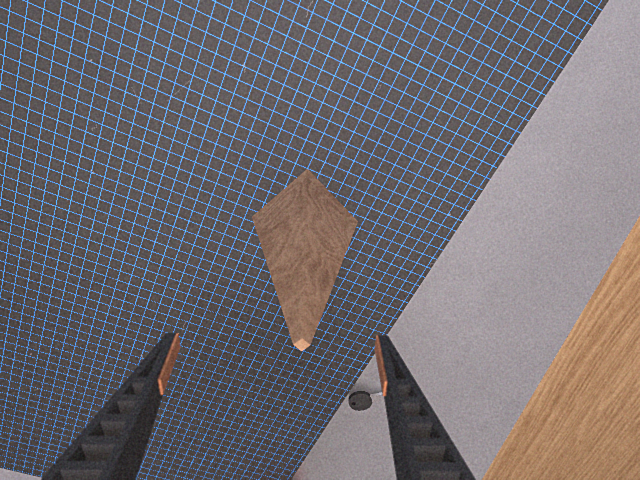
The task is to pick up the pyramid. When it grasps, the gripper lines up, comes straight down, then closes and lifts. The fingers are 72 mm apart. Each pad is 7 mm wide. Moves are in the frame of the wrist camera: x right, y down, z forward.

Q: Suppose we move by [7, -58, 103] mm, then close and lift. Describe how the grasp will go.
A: It slips out as the fingers close.
